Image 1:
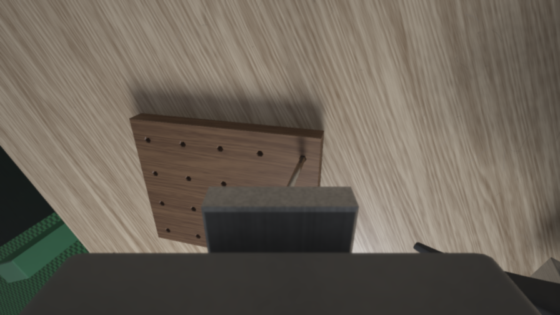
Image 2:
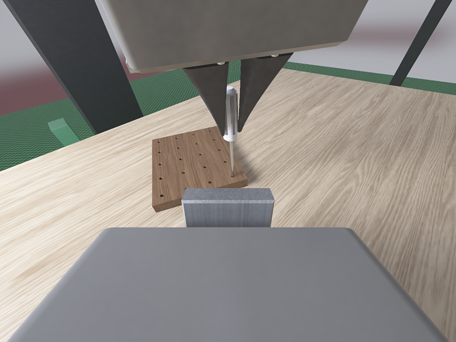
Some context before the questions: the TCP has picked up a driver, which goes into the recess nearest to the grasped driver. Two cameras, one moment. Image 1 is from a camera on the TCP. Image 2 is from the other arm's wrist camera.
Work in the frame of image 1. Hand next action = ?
It's lined up and straight, so guide it straight in.
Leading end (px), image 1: (302, 158)
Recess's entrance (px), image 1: (302, 158)
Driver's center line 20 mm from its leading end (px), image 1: (296, 172)
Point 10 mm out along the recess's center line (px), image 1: (299, 165)
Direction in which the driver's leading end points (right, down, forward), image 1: [0.26, -0.43, 0.86]
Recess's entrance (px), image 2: (232, 175)
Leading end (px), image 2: (232, 175)
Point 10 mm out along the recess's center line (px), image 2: (232, 170)
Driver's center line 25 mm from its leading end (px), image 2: (231, 161)
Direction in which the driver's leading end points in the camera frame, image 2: [0.06, 0.72, 0.69]
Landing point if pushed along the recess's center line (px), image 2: (232, 175)
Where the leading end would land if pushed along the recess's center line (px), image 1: (302, 158)
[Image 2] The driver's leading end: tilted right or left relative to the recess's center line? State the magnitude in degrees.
0.0°
